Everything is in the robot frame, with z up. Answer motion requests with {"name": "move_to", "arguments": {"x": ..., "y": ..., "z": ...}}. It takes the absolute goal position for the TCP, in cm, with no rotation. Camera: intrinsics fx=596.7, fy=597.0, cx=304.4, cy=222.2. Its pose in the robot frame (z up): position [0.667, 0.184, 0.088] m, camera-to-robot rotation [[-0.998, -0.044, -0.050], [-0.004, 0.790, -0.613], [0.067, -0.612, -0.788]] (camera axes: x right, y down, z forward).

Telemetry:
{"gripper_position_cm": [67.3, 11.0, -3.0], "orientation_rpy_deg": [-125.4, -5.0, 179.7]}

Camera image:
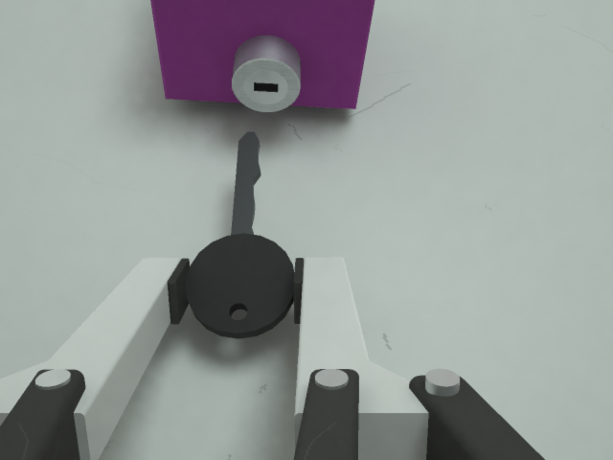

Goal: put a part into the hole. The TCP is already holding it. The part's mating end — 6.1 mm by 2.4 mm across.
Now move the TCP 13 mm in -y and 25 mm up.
{"name": "move_to", "arguments": {"x": 67.3, "y": 9.7, "z": -0.5}}

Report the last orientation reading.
[-125.4, -5.0, 179.7]

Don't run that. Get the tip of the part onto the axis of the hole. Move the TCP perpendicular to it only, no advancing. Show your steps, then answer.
Now at [67.3, 11.0, -3.0]
Move by [-0.3, 0.0, 0.4]
x: 67.3 - 0.3 = 67.0
y: 11.0 + 0.0 = 11.0
z: -3.0 + 0.4 = -2.6
So: {"name": "move_to", "arguments": {"x": 67.0, "y": 11.0, "z": -2.6}}
